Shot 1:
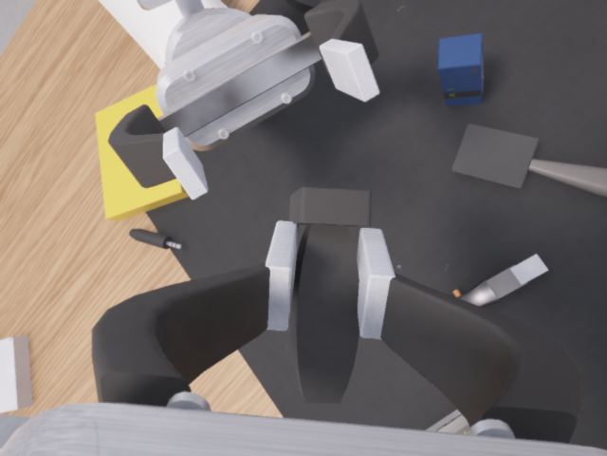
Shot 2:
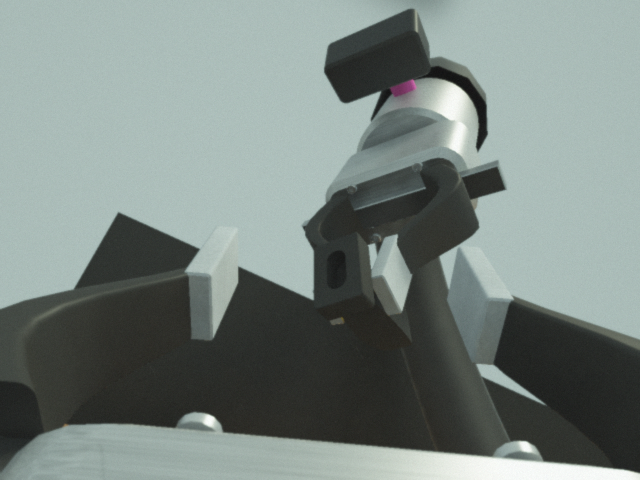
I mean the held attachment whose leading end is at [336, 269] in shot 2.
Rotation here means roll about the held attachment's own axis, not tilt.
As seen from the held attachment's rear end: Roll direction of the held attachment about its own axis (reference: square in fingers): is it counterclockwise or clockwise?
clockwise
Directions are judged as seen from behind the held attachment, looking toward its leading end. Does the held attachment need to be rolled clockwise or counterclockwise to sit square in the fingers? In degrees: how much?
8° counterclockwise
